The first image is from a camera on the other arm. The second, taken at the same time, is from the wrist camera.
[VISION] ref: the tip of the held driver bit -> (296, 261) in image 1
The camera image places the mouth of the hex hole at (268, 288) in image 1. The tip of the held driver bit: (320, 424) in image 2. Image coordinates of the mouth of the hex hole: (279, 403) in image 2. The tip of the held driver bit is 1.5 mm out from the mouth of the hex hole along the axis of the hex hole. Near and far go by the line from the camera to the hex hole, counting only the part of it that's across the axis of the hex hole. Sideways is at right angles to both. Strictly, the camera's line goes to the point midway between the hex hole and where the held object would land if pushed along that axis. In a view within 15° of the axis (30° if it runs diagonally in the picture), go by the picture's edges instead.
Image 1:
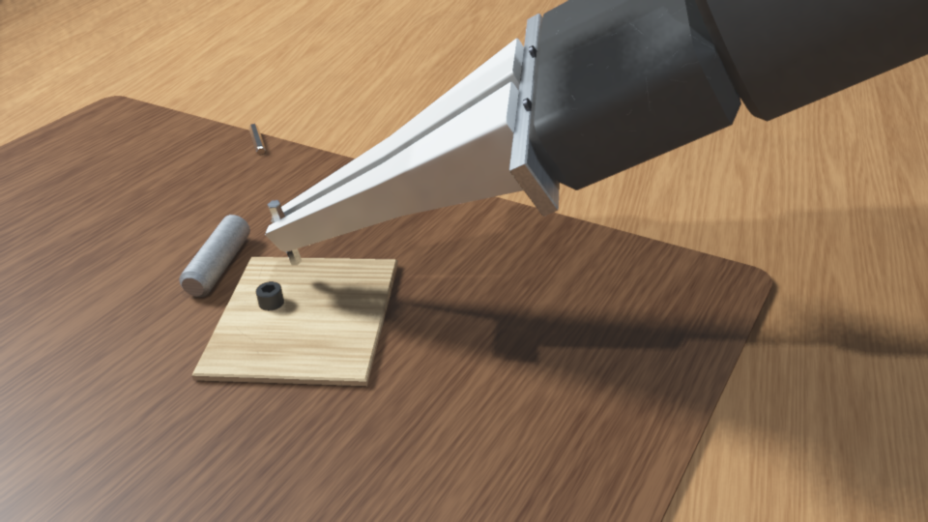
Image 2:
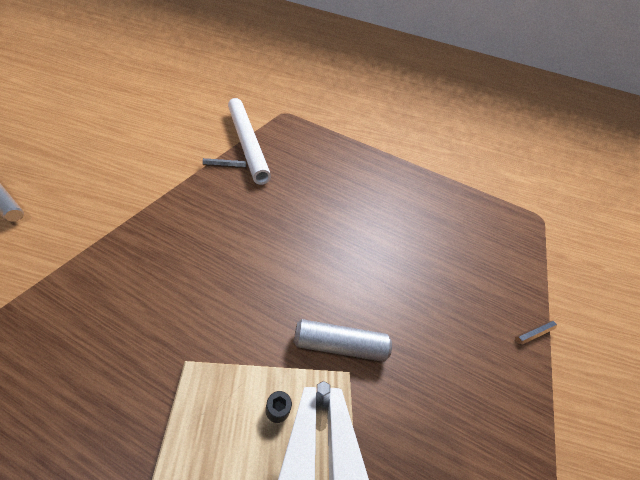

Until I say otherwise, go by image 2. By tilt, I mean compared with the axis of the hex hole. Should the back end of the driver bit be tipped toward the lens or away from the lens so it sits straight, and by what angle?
Toward the lens, 2°
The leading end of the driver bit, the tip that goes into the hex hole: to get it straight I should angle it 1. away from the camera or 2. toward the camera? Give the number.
1
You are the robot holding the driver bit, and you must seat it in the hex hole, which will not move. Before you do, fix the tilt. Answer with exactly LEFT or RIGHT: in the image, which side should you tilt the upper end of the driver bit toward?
RIGHT
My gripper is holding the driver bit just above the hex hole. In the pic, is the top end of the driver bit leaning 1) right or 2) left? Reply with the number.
2
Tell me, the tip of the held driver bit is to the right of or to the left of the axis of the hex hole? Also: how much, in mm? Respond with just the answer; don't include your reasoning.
18.5 mm right
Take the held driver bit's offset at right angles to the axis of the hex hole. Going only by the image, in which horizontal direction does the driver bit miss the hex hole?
Rightward
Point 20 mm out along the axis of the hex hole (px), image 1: (259, 248)
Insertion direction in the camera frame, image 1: [0.04, 0.81, 0.58]
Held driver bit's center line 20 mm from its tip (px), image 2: (322, 403)
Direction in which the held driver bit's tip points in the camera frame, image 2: [-0.04, 0.75, 0.66]
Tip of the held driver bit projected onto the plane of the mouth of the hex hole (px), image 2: (319, 425)
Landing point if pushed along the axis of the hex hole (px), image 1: (296, 264)
